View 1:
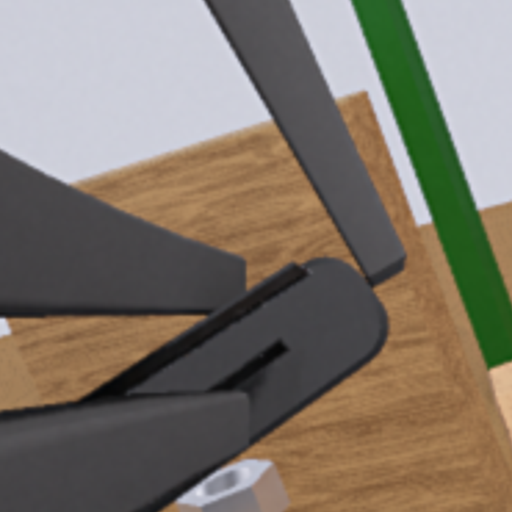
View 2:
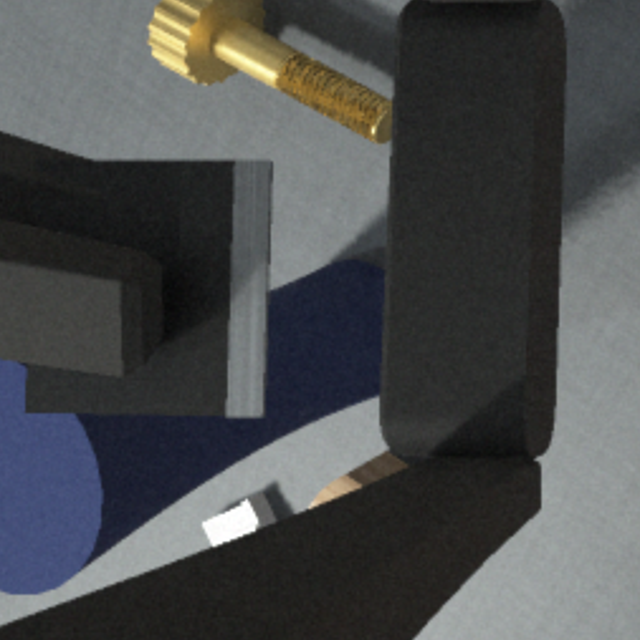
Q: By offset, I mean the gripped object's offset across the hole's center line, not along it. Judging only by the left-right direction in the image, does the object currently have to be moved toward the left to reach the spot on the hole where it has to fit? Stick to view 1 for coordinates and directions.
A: Yes
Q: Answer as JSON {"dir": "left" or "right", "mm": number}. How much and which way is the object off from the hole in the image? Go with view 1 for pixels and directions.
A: {"dir": "right", "mm": 4.0}
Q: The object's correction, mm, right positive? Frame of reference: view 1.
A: -4.0 mm
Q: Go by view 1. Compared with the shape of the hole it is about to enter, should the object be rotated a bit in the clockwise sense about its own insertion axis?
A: No
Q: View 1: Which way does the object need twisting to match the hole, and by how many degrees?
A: Counterclockwise, 2.3°
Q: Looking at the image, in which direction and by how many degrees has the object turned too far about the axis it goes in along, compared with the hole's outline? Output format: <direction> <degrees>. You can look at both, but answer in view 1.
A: clockwise 2.3
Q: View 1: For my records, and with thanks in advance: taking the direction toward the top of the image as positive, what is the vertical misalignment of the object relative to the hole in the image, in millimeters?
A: +9.0 mm
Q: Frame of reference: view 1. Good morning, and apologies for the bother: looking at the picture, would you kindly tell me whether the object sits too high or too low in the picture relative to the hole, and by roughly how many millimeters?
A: Too high, by 9.0 mm
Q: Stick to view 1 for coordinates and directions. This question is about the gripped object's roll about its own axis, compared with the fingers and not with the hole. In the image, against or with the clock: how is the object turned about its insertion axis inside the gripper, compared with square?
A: against the clock
